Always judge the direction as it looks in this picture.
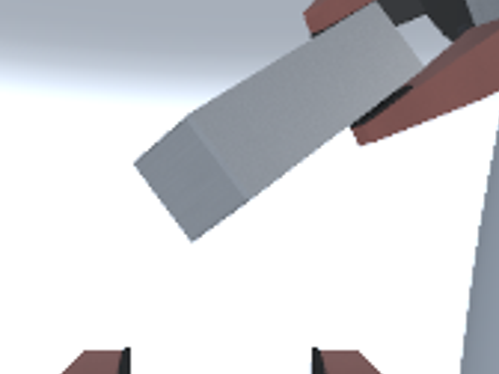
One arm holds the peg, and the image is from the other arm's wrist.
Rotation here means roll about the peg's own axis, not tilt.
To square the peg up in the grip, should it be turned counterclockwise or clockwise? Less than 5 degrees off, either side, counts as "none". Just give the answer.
Clockwise
